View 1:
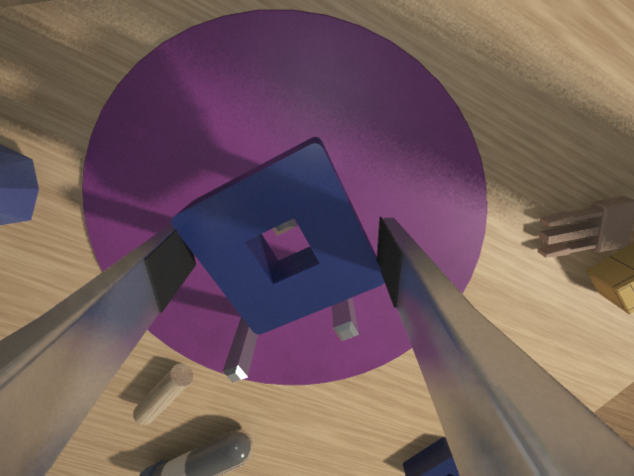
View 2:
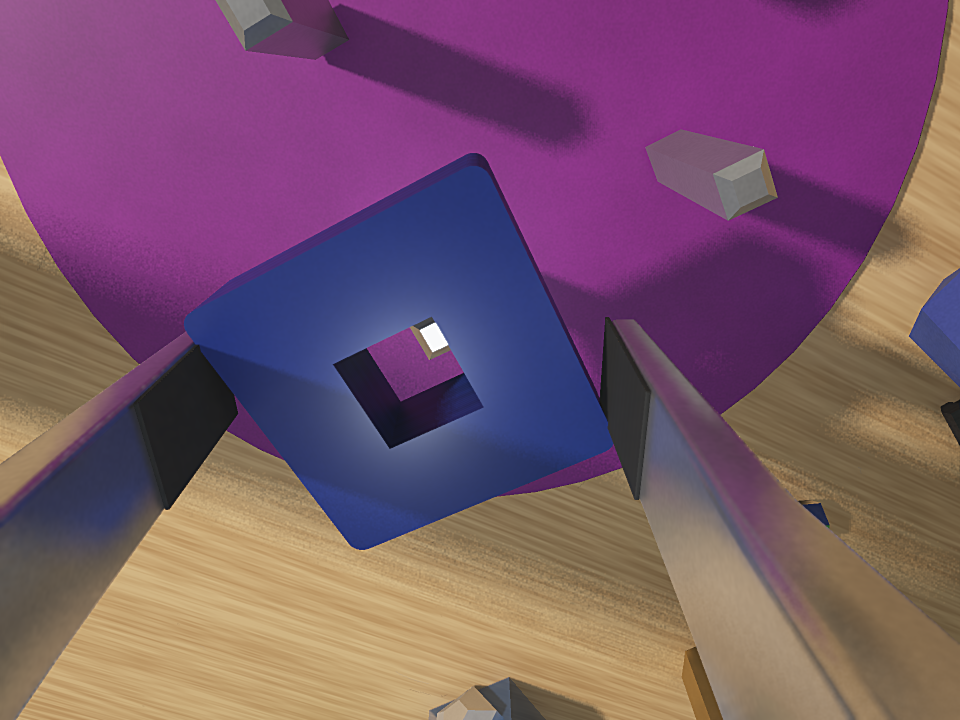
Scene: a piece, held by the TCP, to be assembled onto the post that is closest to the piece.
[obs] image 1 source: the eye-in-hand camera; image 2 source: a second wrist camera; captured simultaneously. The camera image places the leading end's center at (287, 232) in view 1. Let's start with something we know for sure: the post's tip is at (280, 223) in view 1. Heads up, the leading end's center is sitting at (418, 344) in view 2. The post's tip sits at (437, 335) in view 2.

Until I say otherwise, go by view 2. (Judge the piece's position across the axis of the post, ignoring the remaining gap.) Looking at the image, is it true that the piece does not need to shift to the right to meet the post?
No
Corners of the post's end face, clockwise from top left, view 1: (271, 220), (283, 215), (289, 226), (278, 231)
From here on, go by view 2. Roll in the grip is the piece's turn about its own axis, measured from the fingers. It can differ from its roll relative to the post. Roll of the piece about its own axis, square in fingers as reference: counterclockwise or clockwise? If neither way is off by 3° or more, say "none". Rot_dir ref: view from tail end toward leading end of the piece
Counterclockwise
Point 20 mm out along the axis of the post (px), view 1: (273, 247)
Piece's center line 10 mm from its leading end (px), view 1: (284, 244)
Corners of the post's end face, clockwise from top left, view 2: (420, 330), (443, 319), (455, 341), (432, 351)
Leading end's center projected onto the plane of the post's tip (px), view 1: (288, 225)
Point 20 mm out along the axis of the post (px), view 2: (430, 384)
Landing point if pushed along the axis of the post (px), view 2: (421, 331)
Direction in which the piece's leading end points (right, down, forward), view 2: [-0.01, -0.42, 0.91]
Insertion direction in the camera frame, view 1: [0.00, -0.42, 0.91]
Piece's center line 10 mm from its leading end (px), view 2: (413, 369)
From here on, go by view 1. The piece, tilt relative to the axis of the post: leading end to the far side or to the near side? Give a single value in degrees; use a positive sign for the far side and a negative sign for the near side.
0
